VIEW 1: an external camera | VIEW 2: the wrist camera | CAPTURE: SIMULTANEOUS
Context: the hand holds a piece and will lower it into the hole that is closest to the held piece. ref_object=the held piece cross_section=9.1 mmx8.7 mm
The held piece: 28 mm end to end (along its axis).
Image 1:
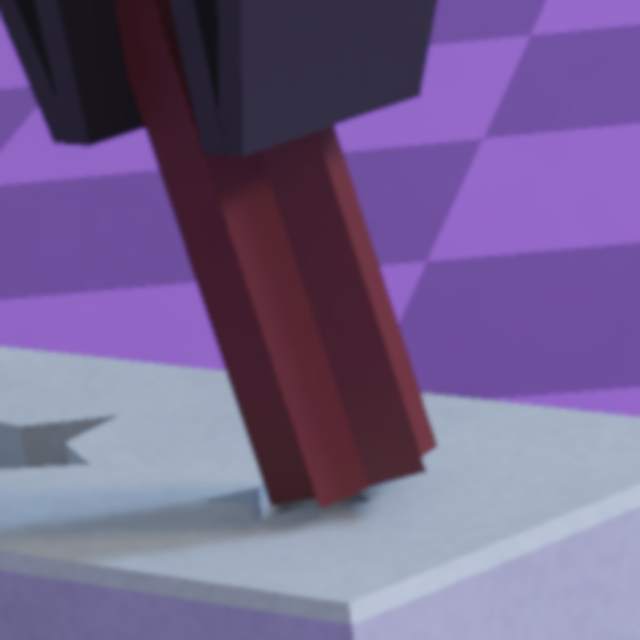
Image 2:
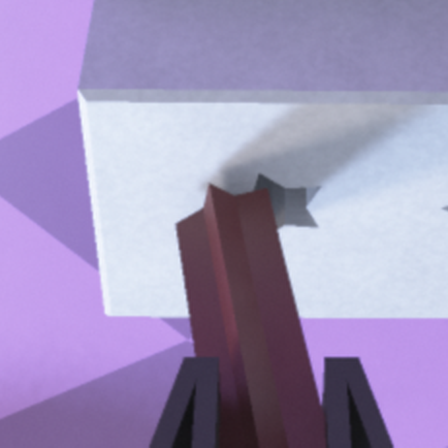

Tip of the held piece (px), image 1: (359, 480)
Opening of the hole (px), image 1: (298, 492)
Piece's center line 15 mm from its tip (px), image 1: (269, 204)
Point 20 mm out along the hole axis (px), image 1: (254, 114)
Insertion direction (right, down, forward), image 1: [0.15, 0.94, 0.30]
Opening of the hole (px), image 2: (276, 207)
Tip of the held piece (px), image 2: (226, 215)
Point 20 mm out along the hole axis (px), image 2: (276, 414)
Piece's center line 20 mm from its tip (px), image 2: (265, 408)
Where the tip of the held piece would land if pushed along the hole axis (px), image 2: (226, 205)
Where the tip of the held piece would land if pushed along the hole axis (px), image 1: (362, 501)
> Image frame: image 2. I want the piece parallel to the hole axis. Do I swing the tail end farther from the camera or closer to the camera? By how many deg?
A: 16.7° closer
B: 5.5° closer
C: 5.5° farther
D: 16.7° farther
C
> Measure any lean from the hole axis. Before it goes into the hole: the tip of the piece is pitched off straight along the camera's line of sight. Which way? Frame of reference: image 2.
Away from the lens
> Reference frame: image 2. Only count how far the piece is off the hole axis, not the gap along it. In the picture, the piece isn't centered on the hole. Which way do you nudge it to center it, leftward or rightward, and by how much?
Rightward, 5 mm
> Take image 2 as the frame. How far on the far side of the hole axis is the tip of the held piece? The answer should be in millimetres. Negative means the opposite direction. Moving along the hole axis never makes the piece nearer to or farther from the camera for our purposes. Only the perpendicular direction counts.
0
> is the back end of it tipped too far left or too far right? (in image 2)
right
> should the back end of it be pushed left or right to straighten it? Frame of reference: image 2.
left
